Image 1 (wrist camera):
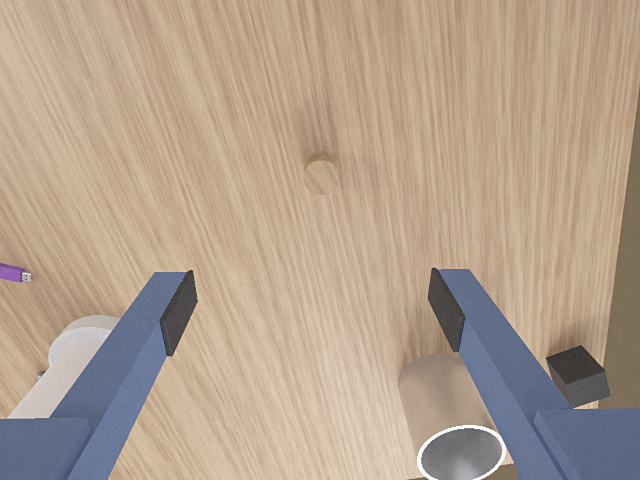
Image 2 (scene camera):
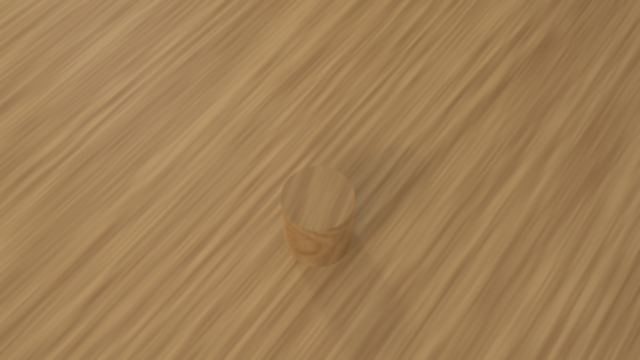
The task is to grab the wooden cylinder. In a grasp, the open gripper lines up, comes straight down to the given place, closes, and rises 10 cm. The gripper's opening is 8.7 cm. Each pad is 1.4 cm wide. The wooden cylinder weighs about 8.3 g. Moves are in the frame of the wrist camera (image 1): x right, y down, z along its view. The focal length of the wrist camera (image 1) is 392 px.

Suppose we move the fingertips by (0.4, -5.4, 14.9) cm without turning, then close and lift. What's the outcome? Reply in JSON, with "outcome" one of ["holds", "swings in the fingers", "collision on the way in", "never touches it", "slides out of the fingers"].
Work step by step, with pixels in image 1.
Open fingertips: (264, 191) and (379, 190)
Their height above the table: 0.8 cm
Way in: clear.
The fingers overlap it by 2.1 cm from their tips.
They meet a corner or a slope.
That's too steep for friction to hold.
Answer: {"outcome": "slides out of the fingers"}

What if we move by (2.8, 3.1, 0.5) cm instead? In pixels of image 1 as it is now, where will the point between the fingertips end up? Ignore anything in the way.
(385, 362)

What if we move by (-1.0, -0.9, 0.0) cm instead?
(286, 260)

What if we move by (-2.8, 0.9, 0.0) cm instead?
(238, 307)

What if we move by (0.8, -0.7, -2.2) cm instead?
(336, 270)

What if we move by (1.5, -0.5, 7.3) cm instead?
(342, 261)

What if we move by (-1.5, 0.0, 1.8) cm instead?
(277, 280)

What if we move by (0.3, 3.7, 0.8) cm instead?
(321, 376)

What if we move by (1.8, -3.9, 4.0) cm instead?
(353, 193)
